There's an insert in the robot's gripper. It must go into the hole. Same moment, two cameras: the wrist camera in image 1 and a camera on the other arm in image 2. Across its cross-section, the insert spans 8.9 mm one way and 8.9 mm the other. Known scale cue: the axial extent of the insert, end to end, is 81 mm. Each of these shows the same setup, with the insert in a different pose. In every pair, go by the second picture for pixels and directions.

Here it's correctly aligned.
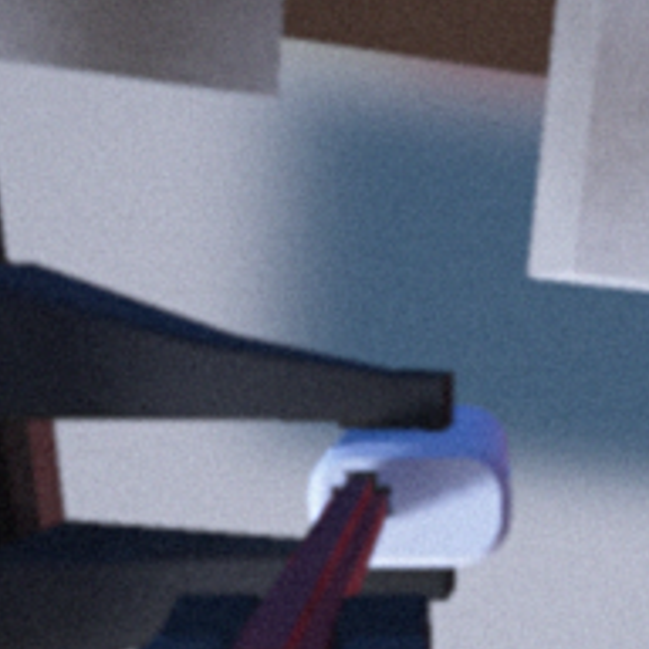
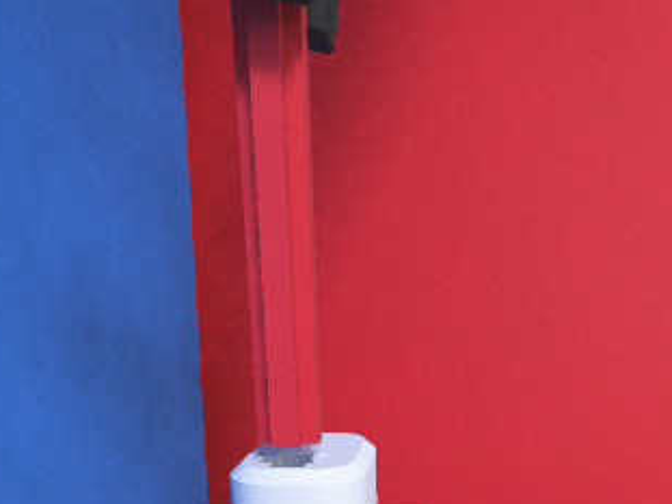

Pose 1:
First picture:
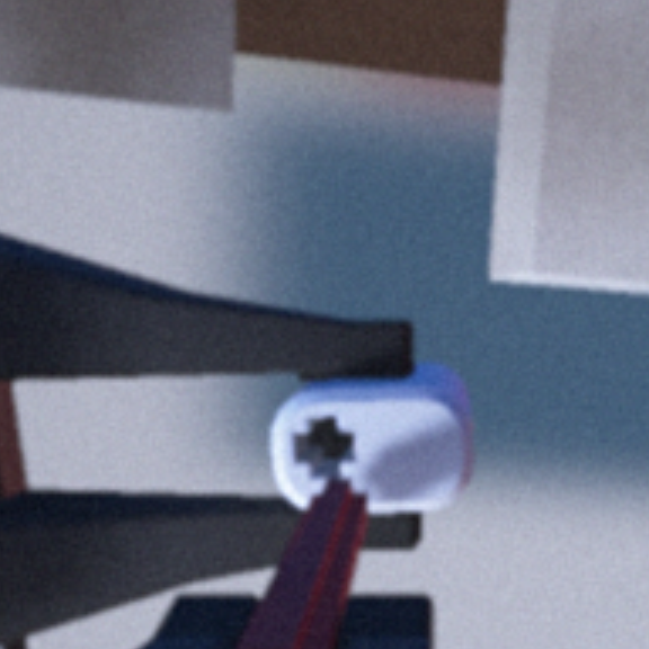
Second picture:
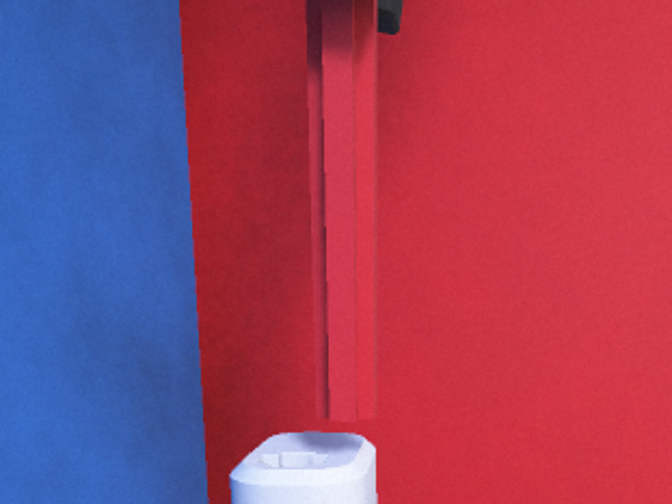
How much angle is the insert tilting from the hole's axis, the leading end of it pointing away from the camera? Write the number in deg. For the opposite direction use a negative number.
-1
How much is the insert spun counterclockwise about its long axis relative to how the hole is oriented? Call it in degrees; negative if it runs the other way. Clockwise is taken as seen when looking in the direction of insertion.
-2
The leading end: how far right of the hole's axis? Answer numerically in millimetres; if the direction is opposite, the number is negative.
+8.7
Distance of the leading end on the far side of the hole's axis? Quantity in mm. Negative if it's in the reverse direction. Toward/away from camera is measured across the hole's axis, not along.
+1.3
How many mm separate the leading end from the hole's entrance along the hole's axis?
6.2 mm

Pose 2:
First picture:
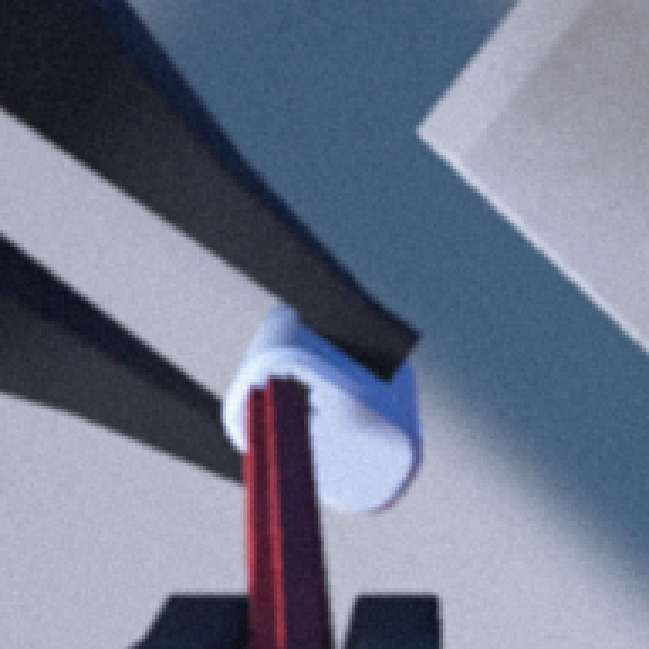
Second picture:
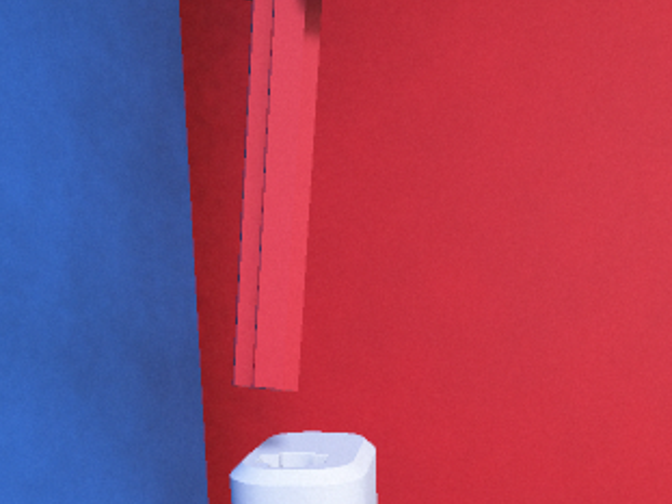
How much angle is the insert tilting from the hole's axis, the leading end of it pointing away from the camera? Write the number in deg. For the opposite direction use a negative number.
-9
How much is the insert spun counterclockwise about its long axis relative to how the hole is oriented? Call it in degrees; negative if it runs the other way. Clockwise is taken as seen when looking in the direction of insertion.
+18
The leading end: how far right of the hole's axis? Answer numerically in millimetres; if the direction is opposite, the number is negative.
-3.3
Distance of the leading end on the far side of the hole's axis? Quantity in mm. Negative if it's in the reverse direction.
-2.1
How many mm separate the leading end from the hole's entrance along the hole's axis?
11.1 mm

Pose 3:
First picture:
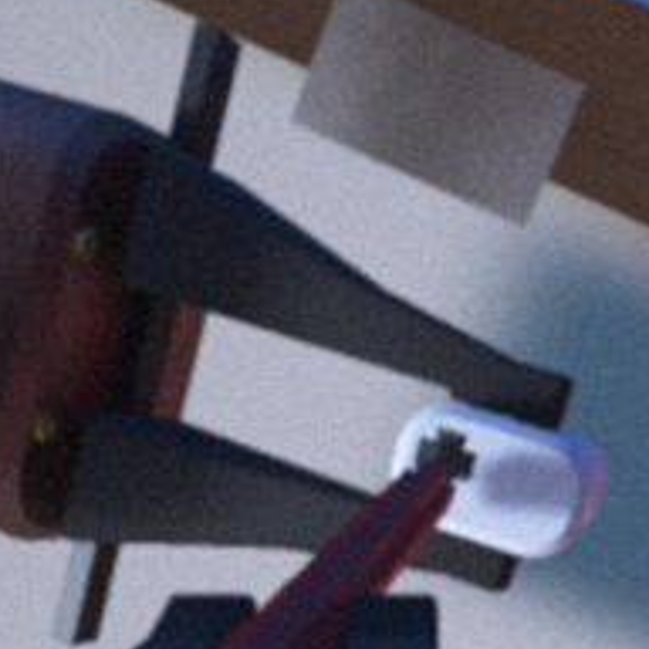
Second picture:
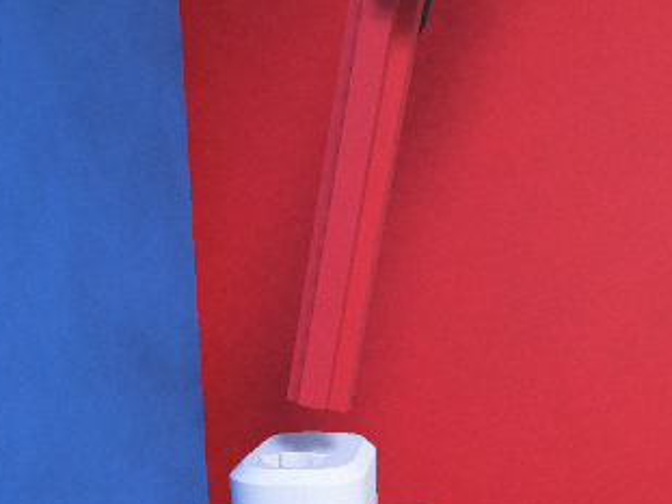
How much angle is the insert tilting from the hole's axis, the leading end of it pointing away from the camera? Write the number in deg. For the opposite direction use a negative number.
0
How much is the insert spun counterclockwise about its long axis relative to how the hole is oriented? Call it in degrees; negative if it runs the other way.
-5
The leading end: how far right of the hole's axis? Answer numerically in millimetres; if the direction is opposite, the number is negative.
+4.4
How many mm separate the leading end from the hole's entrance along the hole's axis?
8.4 mm

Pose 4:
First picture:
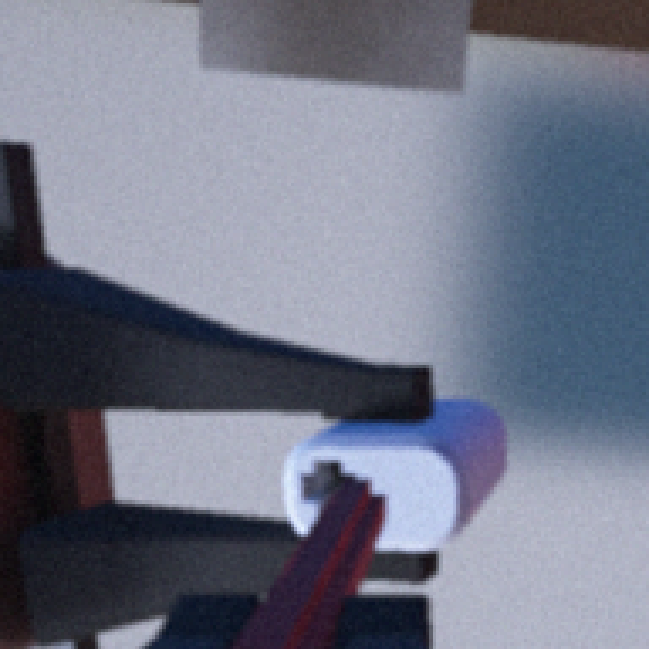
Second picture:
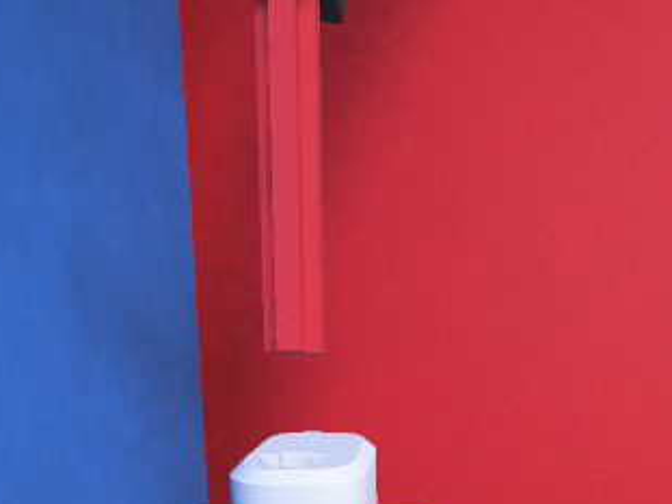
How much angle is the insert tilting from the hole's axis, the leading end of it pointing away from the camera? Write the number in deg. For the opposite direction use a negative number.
-9
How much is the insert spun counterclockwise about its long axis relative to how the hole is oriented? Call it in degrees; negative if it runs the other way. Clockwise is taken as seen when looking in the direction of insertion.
-1
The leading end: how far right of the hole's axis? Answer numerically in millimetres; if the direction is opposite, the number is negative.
+1.3
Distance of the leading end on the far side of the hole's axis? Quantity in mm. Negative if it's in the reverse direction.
+9.8
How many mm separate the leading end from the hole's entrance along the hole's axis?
15.1 mm
